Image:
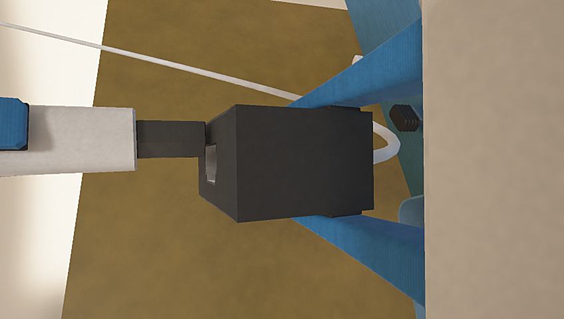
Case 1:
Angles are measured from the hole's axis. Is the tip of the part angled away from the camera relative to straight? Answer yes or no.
yes

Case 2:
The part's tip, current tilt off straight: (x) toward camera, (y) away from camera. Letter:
y

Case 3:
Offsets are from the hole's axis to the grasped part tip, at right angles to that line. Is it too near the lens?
No

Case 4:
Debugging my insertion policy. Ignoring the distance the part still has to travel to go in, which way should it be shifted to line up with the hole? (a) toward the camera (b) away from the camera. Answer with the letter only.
a

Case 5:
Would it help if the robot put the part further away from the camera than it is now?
No

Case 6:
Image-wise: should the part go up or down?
Down
